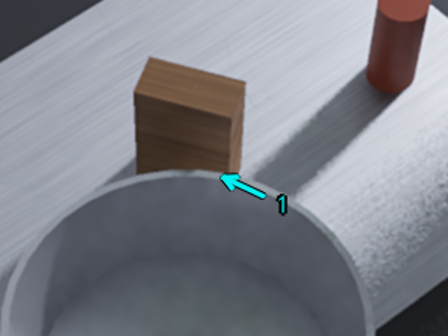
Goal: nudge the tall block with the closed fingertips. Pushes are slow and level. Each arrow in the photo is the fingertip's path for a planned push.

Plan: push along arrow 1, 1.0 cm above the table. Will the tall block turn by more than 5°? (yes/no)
no
